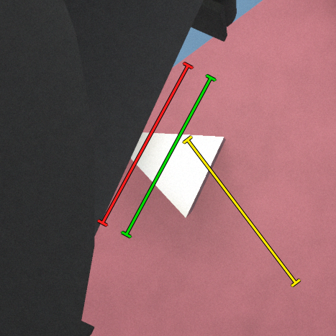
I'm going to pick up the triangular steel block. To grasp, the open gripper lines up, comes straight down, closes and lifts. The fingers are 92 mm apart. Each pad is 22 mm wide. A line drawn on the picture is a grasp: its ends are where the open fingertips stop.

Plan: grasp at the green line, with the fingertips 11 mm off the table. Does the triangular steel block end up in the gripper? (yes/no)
yes
